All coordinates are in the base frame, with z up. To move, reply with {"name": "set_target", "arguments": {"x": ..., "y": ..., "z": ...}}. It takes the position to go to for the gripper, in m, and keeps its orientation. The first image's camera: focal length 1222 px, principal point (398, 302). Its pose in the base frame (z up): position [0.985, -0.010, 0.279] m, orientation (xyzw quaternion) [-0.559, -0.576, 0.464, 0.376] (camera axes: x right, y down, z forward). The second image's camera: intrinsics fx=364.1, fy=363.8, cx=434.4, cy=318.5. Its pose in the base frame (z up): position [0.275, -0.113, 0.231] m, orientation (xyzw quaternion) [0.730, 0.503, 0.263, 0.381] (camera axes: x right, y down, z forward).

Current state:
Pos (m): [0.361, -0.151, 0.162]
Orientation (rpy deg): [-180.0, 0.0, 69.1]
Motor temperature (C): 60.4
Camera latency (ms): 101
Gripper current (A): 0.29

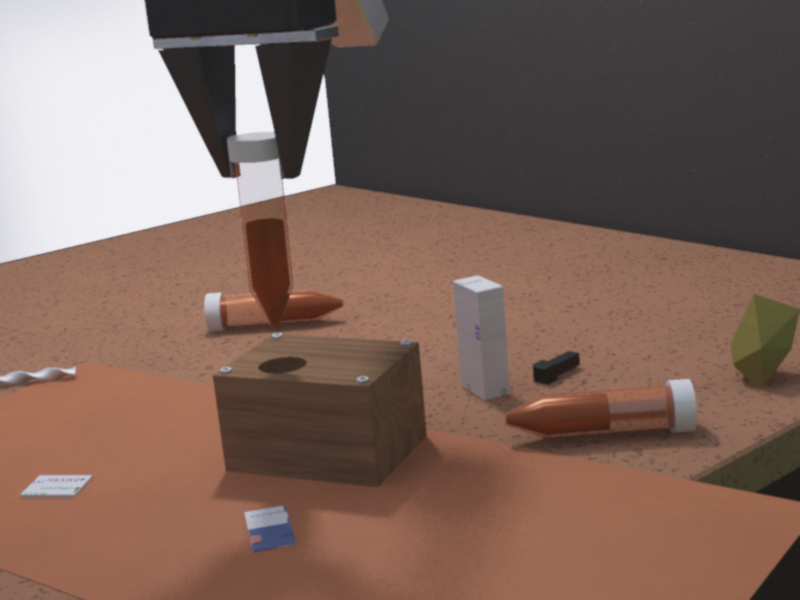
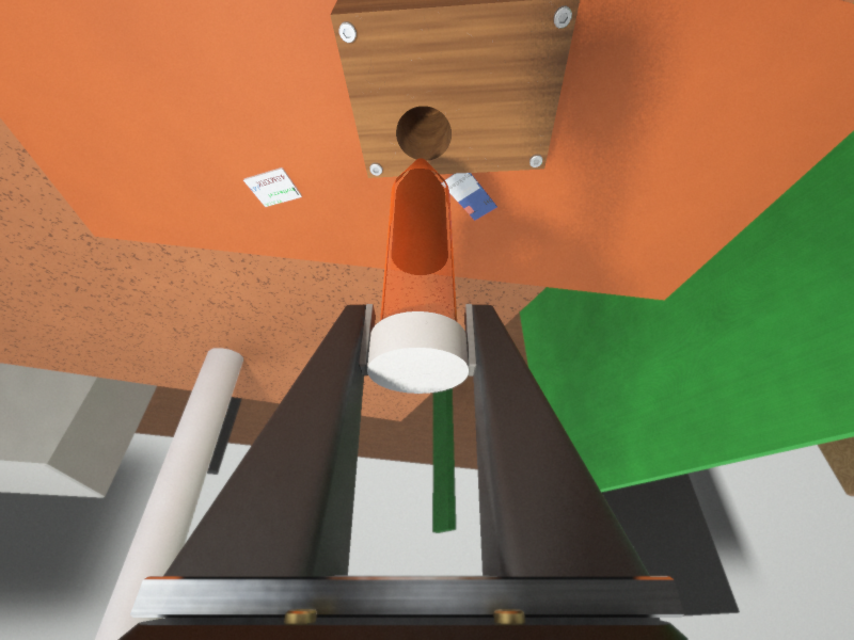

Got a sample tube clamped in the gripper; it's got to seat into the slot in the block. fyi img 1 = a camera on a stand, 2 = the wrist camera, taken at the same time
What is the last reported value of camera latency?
101 ms
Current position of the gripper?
[0.361, -0.151, 0.162]
